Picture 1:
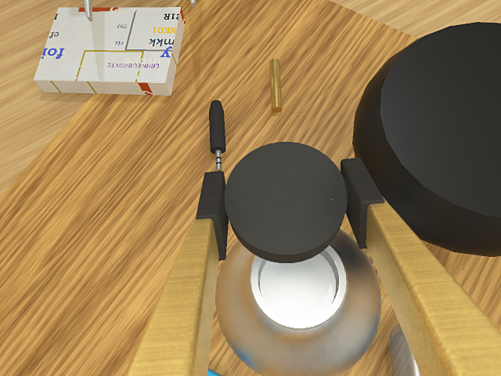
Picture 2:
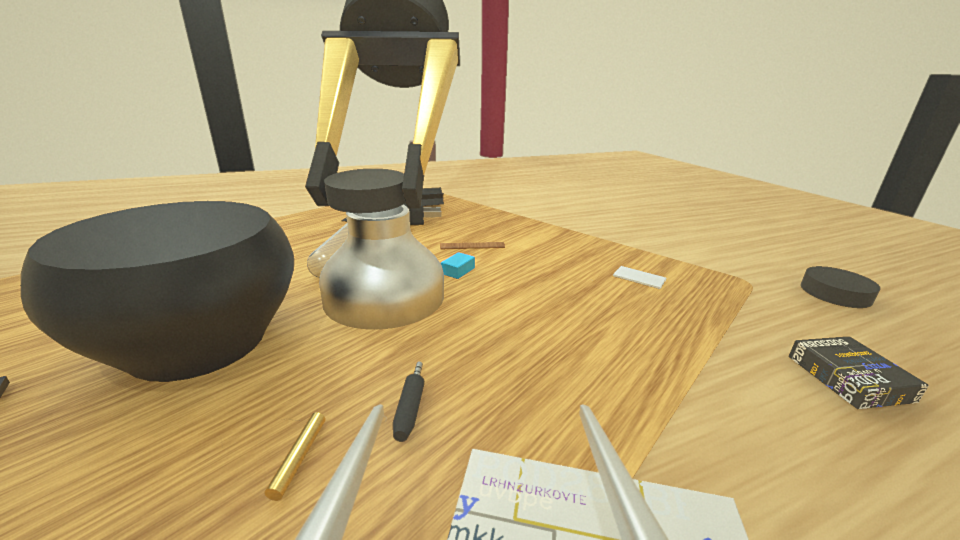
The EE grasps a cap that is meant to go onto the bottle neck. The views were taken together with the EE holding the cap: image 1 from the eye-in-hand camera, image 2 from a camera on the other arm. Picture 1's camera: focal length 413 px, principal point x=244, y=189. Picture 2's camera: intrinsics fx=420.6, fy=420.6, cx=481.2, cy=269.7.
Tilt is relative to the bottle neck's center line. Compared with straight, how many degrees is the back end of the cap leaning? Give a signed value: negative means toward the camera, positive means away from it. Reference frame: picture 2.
-2°

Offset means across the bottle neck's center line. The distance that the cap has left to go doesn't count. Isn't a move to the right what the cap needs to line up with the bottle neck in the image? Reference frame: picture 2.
Yes

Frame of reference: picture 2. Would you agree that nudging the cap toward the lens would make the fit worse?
Yes

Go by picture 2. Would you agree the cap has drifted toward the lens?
Yes
